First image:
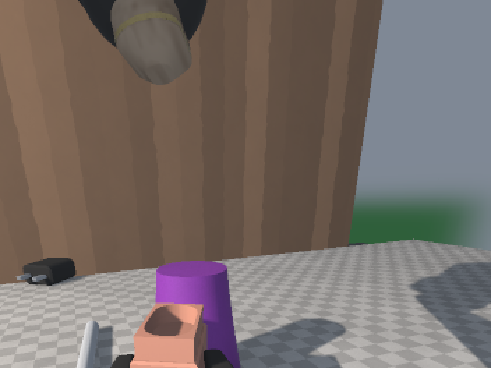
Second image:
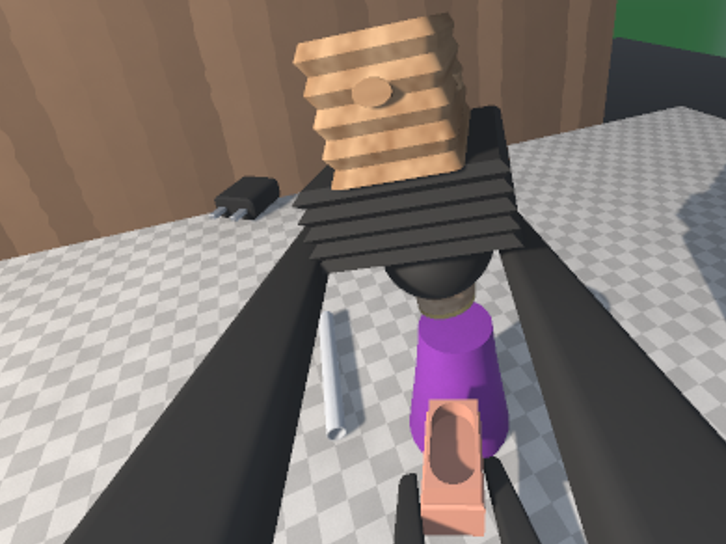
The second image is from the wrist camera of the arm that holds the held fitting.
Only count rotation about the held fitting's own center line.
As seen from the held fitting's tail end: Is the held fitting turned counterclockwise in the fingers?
no

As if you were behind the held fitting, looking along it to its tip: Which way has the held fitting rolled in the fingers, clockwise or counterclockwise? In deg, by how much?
clockwise, 9.4 degrees

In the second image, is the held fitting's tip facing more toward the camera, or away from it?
away
